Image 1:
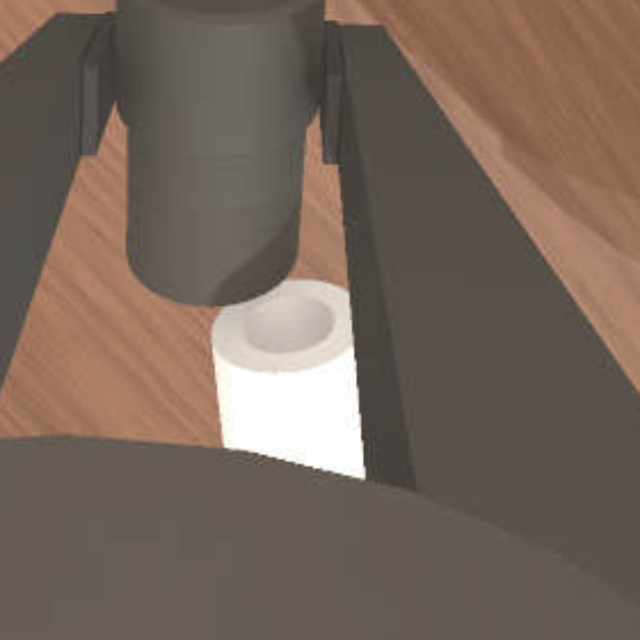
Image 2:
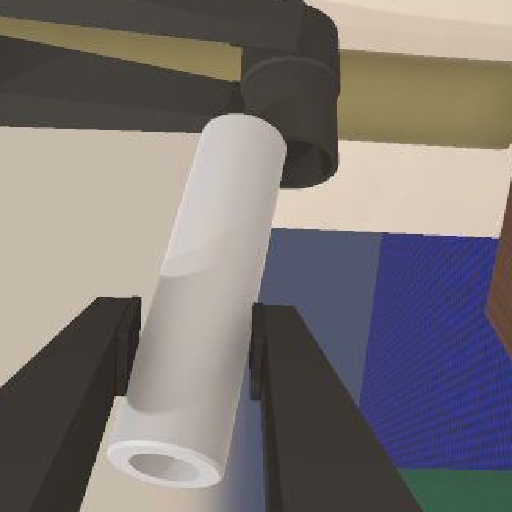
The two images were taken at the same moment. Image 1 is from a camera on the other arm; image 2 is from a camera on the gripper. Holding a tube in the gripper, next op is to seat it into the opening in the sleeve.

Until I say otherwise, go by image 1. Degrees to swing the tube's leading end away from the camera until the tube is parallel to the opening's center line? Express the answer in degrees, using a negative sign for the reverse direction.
-9
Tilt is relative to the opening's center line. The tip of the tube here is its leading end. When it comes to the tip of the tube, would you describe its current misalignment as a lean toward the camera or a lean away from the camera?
Away
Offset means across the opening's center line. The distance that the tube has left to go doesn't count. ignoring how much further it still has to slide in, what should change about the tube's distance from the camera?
make it farther
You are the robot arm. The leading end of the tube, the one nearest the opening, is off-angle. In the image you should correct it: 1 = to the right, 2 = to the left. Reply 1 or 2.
1
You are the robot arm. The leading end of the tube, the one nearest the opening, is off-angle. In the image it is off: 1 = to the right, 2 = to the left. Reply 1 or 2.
2
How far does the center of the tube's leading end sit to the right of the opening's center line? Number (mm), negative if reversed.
11.5
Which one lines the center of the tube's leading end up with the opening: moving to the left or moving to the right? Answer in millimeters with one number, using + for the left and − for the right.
11.5
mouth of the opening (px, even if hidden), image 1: (213, 245)
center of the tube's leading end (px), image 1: (288, 323)
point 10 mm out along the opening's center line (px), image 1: (211, 299)
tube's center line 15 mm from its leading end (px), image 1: (297, 417)
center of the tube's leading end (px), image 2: (243, 145)
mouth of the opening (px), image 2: (290, 164)
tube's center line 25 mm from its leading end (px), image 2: (224, 223)
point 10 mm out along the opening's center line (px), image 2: (291, 196)
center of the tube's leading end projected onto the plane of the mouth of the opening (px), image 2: (243, 137)
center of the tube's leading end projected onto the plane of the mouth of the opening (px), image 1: (289, 310)
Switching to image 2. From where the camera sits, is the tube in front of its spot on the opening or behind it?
in front
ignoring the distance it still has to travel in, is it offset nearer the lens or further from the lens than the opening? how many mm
nearer the lens, 12.3 mm
